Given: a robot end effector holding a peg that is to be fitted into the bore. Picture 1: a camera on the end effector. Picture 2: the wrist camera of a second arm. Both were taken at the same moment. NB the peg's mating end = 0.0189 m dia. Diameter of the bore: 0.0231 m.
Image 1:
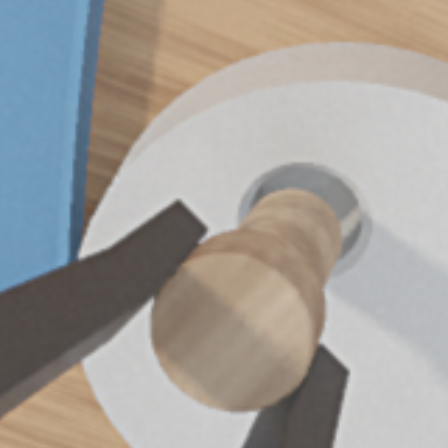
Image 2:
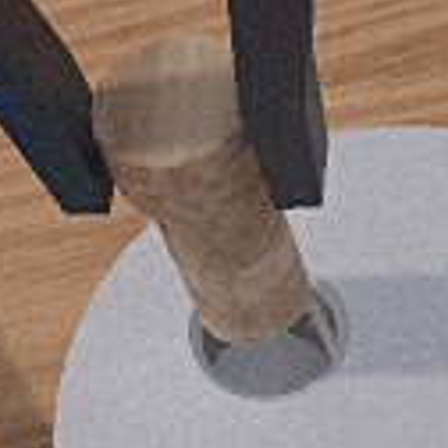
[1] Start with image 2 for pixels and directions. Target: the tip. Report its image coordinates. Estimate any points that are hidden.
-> (256, 303)

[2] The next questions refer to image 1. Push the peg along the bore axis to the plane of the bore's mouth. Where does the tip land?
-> (298, 216)

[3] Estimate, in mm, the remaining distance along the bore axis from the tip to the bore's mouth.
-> 7.6 mm

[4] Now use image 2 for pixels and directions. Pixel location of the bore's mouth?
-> (269, 329)

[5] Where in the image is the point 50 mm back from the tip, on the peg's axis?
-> (174, 103)

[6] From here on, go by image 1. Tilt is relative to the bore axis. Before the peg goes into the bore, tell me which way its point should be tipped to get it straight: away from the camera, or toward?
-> Toward

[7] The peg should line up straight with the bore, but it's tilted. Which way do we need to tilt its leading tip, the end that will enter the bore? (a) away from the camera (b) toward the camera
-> b

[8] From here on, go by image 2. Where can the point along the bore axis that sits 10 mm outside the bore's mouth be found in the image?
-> (268, 299)

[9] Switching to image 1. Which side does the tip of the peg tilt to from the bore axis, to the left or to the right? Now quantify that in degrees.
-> Right, 8 degrees

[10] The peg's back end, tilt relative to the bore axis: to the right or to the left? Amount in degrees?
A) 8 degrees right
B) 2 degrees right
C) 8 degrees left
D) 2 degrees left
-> C

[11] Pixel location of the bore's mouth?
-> (304, 224)

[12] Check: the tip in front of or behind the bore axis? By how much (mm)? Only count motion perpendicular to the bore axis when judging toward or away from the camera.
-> In front, 1.6 mm

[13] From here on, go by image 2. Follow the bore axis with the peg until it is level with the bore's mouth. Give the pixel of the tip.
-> (257, 325)

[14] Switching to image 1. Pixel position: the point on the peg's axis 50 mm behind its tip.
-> (231, 332)

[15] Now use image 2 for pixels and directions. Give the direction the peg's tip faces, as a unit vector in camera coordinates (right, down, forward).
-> [0.23, 0.53, 0.81]

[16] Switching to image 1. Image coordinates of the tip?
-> (295, 234)

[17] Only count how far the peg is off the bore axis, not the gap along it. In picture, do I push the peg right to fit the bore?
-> Yes

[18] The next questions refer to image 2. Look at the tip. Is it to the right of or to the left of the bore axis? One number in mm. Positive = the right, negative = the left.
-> -2.0

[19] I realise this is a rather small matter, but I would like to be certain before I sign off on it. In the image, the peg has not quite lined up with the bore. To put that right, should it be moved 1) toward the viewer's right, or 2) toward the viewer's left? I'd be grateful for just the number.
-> 1
